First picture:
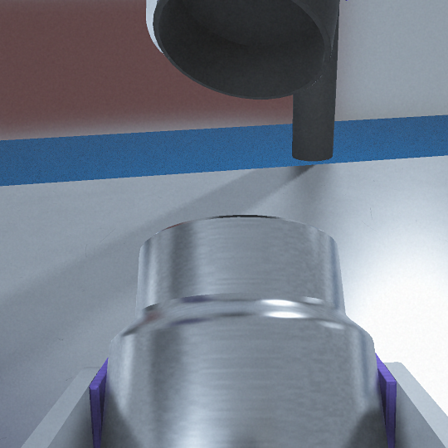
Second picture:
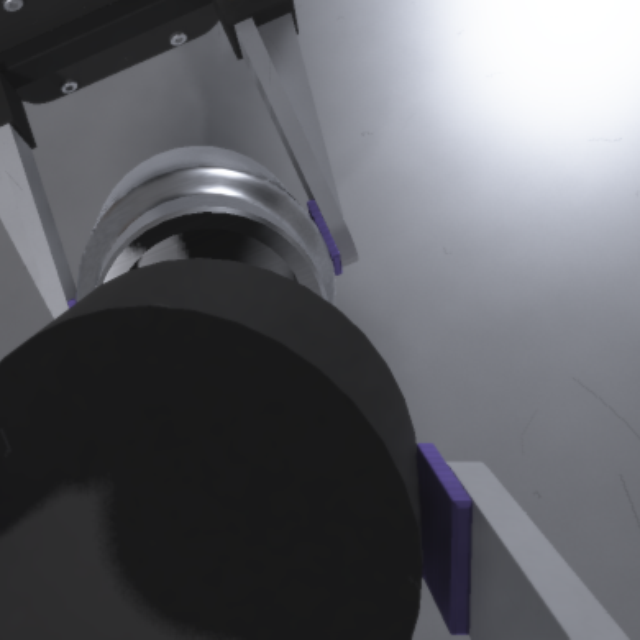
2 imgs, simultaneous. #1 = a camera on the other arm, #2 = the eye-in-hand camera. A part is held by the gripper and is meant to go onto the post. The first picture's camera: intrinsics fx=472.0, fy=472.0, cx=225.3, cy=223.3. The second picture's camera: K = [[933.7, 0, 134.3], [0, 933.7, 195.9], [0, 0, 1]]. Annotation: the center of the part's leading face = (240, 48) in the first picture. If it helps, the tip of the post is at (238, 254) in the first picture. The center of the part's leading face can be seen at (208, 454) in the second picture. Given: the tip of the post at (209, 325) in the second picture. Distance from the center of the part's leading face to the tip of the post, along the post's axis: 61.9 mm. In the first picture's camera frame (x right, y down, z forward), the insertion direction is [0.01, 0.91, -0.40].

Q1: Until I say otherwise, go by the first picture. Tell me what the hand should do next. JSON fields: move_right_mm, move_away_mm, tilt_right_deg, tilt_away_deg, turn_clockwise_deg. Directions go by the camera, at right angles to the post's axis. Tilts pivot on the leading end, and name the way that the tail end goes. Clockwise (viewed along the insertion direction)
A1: {"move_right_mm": -2.0, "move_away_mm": 2.3, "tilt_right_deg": -13, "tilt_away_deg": 6, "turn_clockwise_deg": 0}
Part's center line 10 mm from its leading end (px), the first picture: (246, 20)
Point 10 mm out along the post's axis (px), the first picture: (237, 216)
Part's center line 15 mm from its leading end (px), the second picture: (182, 508)
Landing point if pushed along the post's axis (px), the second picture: (195, 318)
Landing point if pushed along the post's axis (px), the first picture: (246, 250)
